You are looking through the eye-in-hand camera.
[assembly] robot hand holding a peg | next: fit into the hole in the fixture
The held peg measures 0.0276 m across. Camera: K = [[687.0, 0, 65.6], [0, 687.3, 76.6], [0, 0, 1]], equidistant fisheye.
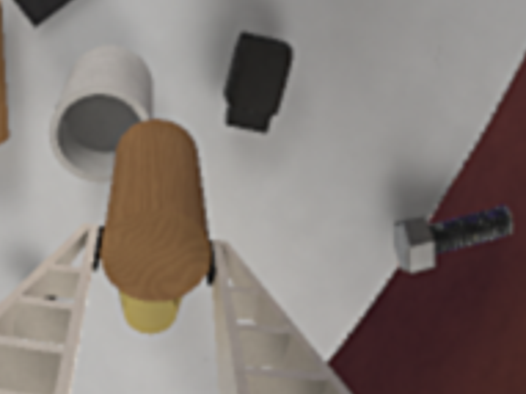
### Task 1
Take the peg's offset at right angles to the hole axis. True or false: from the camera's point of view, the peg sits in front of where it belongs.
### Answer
True

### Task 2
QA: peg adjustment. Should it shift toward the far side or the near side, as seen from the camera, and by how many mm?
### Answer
Far side, 5.0 mm

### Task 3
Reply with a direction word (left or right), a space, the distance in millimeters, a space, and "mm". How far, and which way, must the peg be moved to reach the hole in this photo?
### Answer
left 20.5 mm

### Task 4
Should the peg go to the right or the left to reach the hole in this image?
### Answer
The left
